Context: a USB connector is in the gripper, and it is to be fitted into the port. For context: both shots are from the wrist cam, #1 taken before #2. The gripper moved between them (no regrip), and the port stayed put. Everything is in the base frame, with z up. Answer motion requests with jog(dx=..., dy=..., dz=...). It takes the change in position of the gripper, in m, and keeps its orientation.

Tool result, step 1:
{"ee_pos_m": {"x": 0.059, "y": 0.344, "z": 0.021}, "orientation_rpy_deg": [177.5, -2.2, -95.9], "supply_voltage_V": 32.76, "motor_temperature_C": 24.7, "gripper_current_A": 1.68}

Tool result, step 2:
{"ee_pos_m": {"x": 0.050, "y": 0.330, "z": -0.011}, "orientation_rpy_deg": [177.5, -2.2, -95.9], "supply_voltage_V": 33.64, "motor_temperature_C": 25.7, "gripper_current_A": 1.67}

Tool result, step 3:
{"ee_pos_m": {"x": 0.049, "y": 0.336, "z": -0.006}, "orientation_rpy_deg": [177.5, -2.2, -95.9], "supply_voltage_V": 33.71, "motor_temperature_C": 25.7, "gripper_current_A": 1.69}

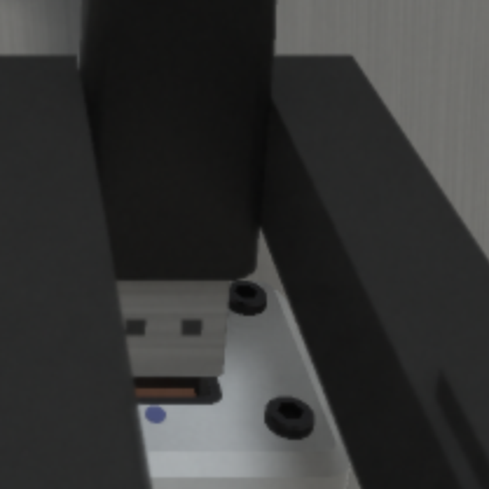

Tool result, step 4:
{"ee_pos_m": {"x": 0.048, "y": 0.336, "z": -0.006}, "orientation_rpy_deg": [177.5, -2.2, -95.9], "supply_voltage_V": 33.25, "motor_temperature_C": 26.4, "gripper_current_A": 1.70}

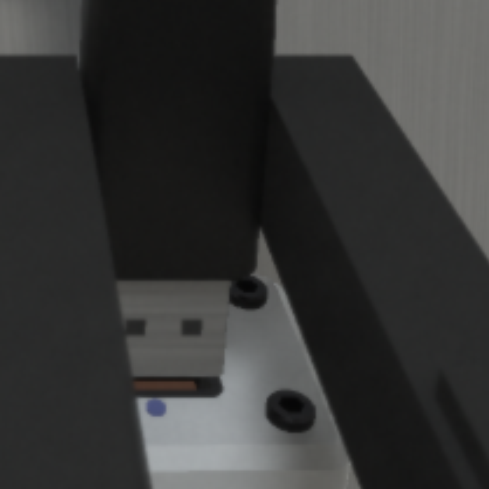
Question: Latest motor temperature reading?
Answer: 26.4 C
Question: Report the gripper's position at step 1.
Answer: {"x": 0.059, "y": 0.344, "z": 0.021}
